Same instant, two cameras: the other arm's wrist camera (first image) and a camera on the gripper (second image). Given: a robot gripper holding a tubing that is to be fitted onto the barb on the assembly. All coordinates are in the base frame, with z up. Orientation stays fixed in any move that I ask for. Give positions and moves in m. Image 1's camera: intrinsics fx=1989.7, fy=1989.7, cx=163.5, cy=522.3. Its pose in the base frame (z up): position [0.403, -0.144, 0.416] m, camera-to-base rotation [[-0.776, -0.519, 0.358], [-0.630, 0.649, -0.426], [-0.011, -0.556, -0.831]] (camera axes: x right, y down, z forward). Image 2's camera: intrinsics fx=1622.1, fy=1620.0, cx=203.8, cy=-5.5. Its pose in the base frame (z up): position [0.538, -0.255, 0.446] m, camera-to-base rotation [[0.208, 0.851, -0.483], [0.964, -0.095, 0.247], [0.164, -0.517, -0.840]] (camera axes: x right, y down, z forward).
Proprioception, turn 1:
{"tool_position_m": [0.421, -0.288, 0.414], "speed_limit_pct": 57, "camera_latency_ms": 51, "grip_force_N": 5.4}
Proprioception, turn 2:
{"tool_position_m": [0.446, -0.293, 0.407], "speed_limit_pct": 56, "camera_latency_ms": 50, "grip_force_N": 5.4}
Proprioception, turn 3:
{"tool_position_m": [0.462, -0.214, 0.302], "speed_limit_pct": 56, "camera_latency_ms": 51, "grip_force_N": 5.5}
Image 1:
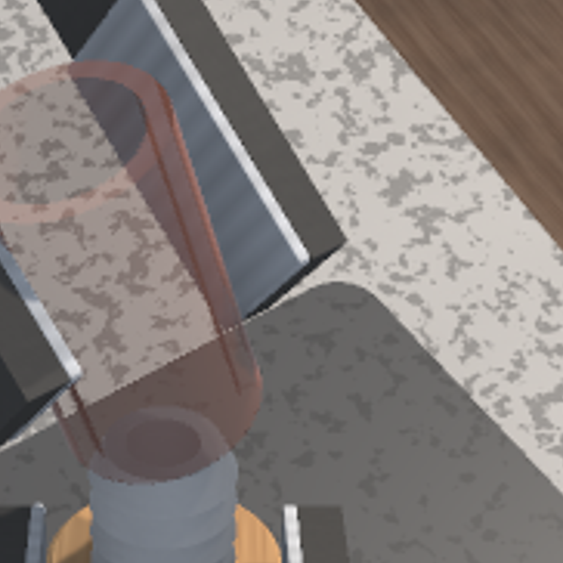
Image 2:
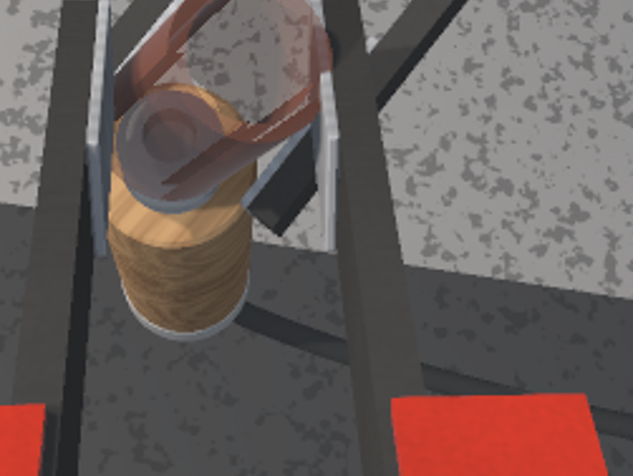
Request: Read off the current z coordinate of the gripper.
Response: 0.302 m
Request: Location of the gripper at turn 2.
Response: [0.446, -0.293, 0.407]
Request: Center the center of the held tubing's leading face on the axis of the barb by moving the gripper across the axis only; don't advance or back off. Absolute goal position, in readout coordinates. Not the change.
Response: [0.462, -0.214, 0.302]
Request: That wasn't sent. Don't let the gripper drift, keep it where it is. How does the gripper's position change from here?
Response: [0.000, 0.000, 0.000]
